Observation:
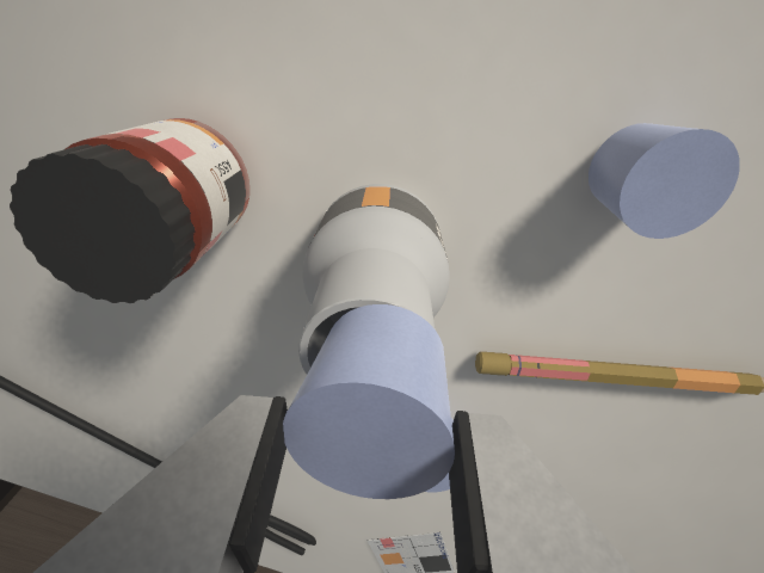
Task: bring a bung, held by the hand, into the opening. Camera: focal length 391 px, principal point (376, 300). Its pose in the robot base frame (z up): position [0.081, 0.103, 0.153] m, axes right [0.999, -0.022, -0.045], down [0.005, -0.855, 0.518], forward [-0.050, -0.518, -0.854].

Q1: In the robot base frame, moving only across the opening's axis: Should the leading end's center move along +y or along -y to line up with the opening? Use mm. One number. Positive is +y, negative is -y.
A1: -3

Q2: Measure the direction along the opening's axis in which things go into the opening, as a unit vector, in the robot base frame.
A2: [0.00, 0.00, -1.00]

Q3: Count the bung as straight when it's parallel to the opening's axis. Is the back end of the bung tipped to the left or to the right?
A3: left

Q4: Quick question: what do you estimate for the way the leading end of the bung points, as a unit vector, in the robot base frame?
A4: [0.10, 0.01, -1.00]

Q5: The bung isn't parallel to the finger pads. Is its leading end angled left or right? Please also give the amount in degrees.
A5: 6 deg right

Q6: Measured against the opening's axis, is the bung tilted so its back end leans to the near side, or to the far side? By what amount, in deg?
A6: 1 deg to the far side

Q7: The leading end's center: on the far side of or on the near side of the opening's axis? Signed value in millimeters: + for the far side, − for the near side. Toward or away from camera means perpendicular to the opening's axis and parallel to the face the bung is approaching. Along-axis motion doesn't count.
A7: -3

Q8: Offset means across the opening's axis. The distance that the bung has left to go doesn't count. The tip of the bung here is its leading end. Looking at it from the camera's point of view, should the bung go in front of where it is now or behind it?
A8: behind
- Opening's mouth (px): (368, 358)
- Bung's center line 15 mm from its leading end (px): (376, 397)
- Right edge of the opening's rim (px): (428, 362)
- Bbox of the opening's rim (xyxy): [307, 307, 429, 402]
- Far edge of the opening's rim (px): (365, 402)
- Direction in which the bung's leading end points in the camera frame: [0.14, -0.52, 0.84]
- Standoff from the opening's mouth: 2 mm
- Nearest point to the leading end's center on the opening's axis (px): (367, 362)
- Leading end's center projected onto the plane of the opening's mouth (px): (384, 349)
